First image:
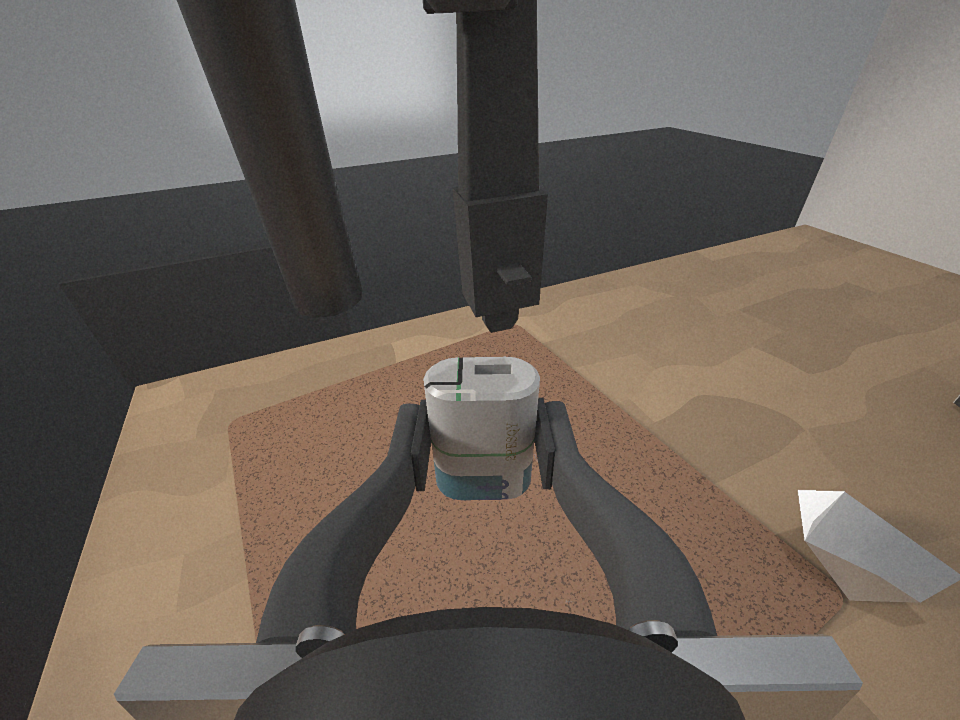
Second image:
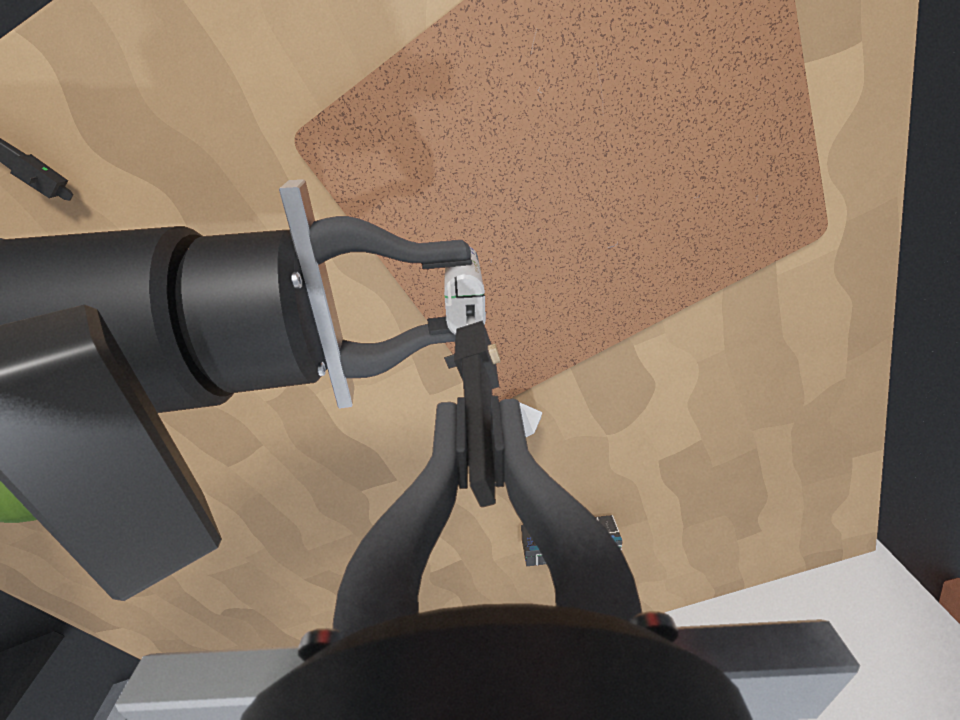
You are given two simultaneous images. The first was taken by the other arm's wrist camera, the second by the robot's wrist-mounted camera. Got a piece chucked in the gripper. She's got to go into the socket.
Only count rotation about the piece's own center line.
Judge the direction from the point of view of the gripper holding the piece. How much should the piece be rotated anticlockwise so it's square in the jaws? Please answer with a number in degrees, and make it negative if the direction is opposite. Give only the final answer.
-16.6
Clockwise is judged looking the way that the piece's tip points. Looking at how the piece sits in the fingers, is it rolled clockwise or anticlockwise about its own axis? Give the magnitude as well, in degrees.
anticlockwise, 16.6°
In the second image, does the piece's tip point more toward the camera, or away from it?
away
